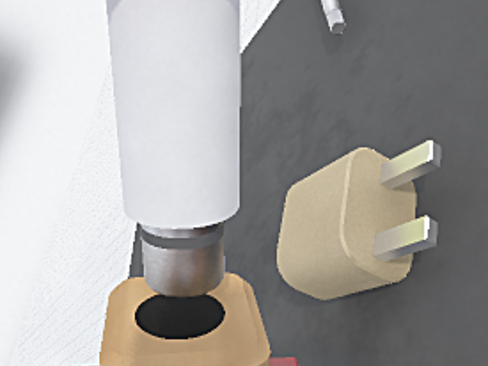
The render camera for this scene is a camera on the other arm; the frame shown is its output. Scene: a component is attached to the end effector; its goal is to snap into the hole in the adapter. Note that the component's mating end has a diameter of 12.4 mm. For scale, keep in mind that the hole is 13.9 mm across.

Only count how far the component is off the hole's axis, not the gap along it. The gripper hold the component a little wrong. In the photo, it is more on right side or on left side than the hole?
Right side
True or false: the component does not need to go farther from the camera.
True
